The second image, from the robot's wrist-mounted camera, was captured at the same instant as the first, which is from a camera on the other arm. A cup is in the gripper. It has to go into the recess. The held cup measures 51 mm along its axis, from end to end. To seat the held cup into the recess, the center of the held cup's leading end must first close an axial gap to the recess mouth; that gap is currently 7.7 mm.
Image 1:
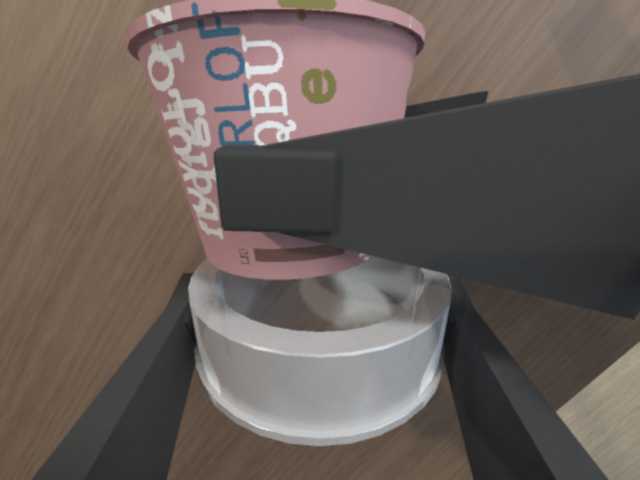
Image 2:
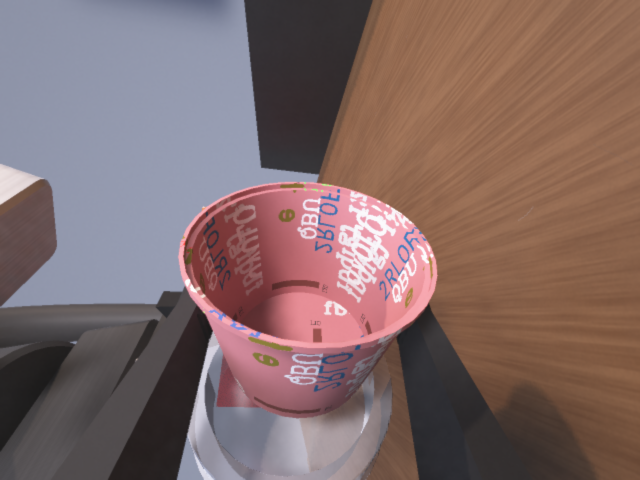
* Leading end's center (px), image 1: (295, 239)
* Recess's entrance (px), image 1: (320, 265)
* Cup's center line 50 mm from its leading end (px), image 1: (282, 55)
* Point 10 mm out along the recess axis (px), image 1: (320, 236)
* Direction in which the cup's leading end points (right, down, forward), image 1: [0.04, 0.94, 0.35]
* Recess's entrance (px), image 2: (291, 373)
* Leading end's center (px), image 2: (300, 343)
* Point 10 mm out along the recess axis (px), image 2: (292, 359)
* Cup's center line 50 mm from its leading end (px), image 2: (312, 240)
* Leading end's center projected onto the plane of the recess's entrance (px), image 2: (300, 354)
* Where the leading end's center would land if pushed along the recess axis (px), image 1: (296, 262)

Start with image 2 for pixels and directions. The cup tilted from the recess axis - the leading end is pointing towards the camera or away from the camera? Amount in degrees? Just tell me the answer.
Towards, 2°

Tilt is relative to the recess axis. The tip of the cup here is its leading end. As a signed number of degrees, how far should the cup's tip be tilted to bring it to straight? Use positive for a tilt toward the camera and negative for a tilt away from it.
-2°

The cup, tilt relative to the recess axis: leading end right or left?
Left

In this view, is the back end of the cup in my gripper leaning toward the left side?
No

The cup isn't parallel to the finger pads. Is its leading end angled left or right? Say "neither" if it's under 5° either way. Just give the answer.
neither

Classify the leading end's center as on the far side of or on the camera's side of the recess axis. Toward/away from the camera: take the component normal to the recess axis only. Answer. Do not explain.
Far side

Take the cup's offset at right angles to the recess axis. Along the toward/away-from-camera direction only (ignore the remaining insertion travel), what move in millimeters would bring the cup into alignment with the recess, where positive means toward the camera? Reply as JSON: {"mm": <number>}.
{"mm": 8}
